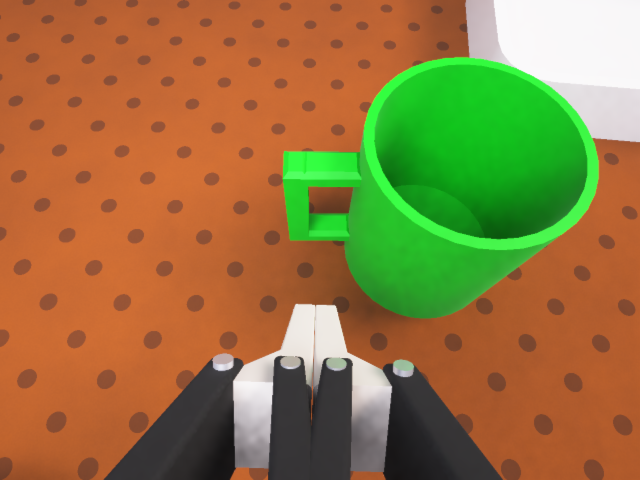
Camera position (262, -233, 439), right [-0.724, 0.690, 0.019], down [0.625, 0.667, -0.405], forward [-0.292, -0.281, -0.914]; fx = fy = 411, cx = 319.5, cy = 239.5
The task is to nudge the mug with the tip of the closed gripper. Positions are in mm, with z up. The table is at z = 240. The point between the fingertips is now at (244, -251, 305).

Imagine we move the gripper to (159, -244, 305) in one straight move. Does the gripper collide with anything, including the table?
Yes

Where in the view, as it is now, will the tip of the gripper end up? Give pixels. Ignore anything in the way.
(490, 195)

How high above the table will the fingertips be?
65 mm

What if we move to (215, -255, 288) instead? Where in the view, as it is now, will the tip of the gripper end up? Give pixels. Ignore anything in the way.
(362, 285)
